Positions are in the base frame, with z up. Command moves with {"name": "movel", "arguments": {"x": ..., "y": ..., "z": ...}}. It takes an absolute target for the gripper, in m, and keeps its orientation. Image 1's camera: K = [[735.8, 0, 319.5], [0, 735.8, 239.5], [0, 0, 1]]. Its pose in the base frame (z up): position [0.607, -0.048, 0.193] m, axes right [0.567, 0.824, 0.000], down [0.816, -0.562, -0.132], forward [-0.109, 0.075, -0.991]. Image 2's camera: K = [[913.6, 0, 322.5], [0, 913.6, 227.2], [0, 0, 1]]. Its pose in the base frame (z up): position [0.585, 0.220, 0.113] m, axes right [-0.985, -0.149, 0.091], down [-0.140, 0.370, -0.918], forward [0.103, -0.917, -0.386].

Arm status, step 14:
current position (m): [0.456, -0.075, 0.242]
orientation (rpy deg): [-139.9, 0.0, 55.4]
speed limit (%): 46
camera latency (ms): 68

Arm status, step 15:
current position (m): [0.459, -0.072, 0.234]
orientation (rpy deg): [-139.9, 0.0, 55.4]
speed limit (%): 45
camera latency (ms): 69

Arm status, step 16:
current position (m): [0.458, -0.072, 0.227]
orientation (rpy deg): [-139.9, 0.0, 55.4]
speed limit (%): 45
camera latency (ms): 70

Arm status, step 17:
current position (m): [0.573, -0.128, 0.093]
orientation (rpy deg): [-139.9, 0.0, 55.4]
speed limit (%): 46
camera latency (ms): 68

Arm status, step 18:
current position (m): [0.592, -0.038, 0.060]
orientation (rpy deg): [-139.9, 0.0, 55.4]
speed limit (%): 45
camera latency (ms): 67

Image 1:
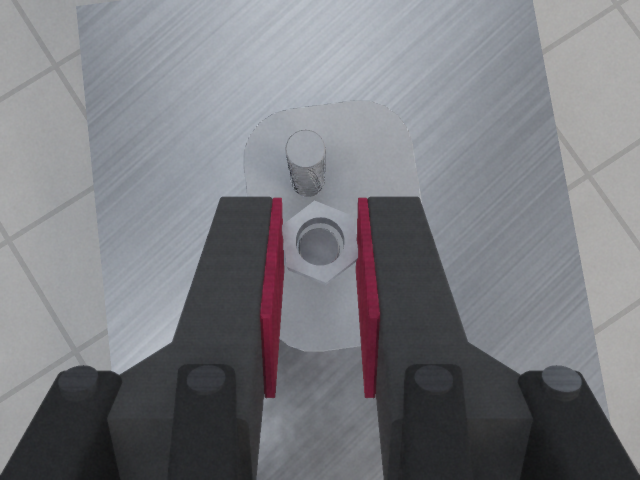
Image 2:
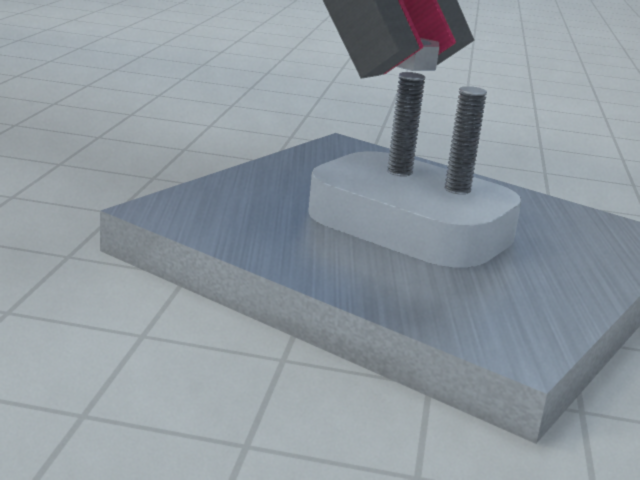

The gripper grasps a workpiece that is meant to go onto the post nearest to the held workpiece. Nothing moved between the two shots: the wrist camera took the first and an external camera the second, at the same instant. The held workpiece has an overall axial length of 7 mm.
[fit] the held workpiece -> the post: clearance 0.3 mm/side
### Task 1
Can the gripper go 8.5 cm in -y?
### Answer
{"name": "movel", "arguments": {"x": 0.592, "y": -0.123, "z": 0.060}}
